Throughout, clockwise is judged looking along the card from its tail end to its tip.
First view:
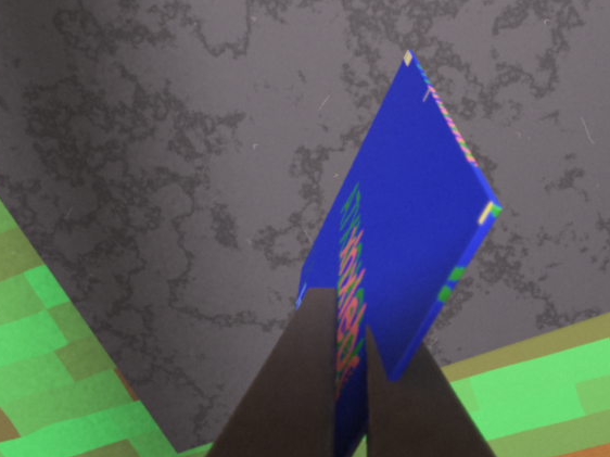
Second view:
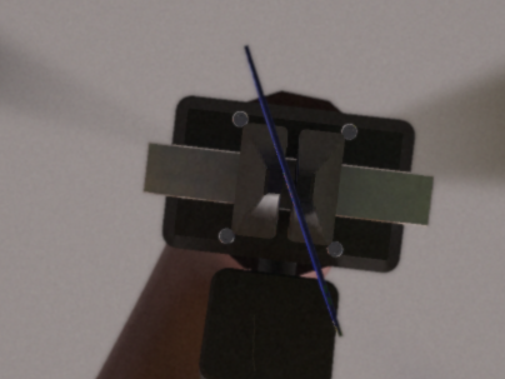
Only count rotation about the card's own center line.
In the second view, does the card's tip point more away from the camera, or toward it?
toward
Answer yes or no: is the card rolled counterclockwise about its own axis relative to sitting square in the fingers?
no
